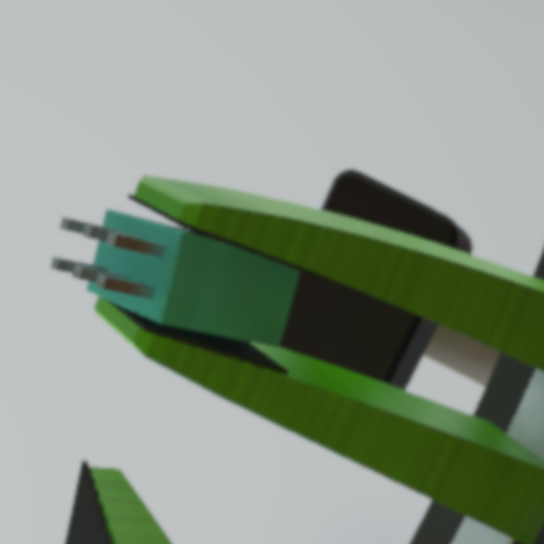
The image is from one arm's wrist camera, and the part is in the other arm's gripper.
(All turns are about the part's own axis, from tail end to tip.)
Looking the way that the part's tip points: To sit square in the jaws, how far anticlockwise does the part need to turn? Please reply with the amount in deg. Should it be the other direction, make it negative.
6
